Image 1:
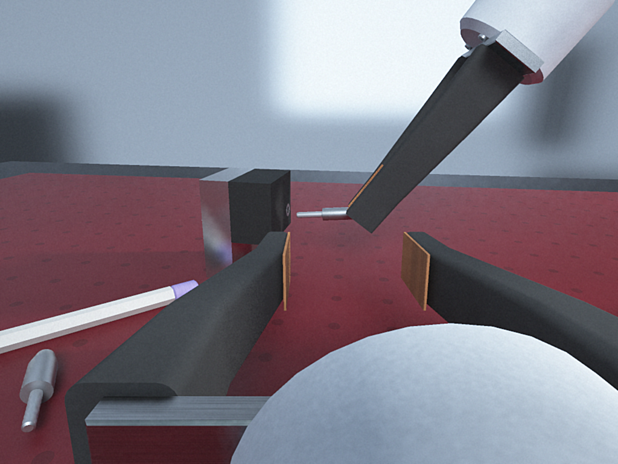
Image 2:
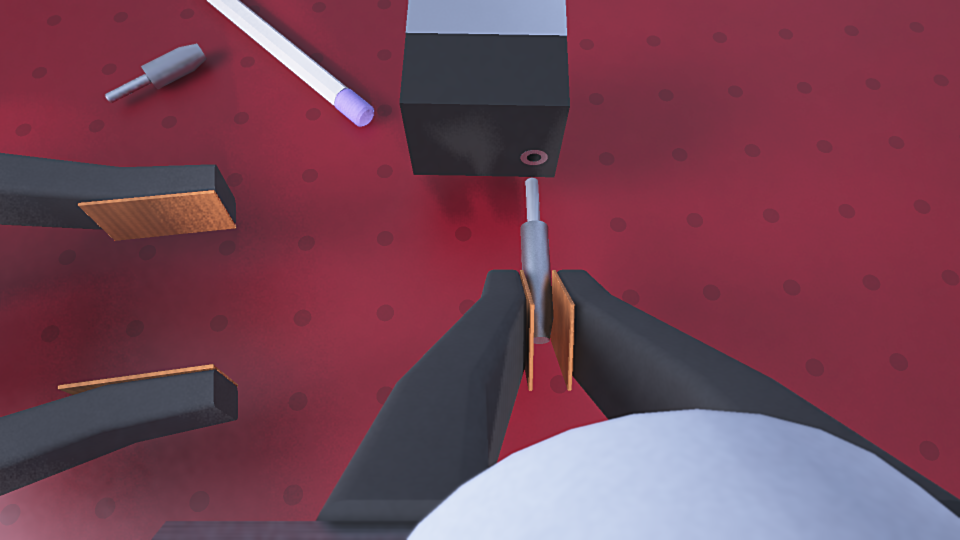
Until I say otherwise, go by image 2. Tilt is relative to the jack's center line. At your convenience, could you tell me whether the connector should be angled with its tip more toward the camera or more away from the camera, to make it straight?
Toward
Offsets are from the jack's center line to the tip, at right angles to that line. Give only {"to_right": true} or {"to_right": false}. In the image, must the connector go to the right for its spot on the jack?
{"to_right": true}
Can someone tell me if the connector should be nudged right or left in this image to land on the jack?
It should be nudged right.
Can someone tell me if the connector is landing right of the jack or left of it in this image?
It's landing left of it.
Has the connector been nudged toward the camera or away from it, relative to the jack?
Away from it
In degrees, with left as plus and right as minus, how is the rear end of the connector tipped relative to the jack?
-2°
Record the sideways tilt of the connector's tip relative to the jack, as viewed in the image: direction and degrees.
Left, 2°
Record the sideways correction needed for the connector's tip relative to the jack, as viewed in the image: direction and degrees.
Right, 2°
